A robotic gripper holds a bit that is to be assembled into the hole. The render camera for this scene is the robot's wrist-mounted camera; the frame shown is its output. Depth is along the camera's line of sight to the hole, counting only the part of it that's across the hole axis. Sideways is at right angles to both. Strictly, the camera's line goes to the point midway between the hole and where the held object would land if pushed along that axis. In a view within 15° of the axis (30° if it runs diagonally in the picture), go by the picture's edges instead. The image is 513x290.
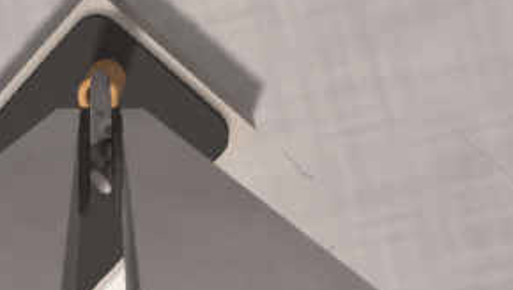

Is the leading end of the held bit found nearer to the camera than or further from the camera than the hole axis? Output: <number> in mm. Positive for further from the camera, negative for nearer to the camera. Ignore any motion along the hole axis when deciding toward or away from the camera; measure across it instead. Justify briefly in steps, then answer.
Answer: Leading end at (100, 79), hole at (97, 96)
Gap along the axis ≈ 2.2 mm
Pushed straight in, it lands at (101, 76)
Its miss has a component of 19.3 px nearer to the camera
Scale that way ≈ 4.33 px/mm
Offset = 19.3 / 4.33 = 4.5 mm
Answer: -4.5
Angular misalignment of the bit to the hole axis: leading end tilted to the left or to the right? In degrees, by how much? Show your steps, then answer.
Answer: Leading end at (100, 79)
50 mm back along its center line: (100, 161)
If it were straight, that would be at (63, 148)
The difference has a component of 38.7 px to the right
At about 6.1 px/mm, that's 38.7 / 6.1 = 6.3 mm
Its rear end leans asin(6.3 / 50) = 7° that way, so its leading end points to the left
Answer: 7° left
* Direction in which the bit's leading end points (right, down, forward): [0.00, -0.17, 0.99]
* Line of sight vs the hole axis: 16°
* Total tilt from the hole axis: 7°
